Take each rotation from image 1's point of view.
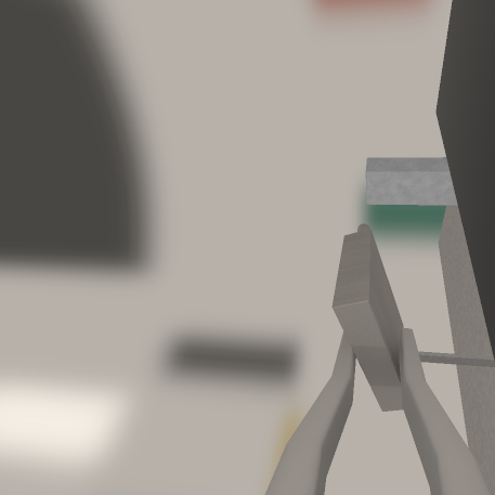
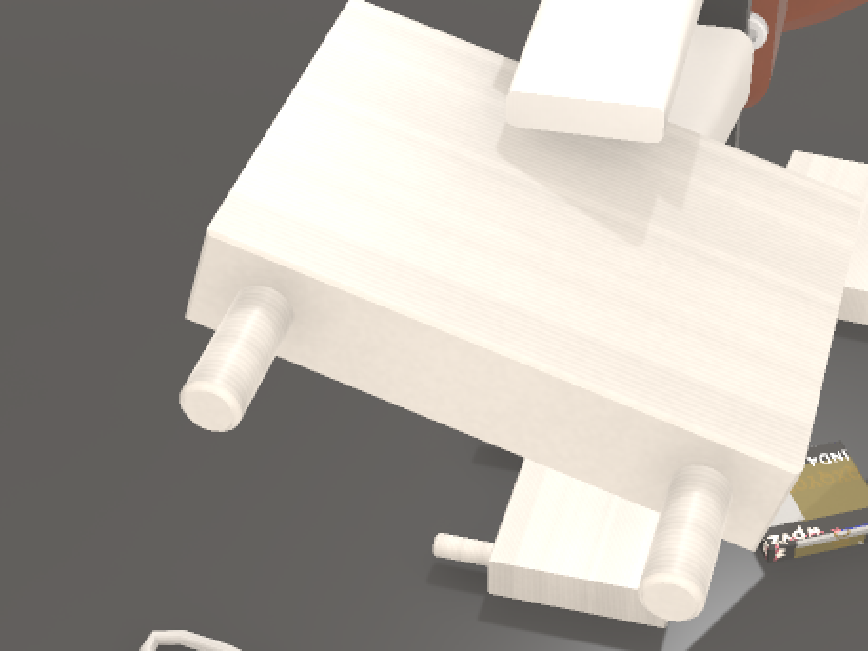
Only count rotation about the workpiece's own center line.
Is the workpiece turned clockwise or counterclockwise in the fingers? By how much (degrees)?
counterclockwise, 17 degrees
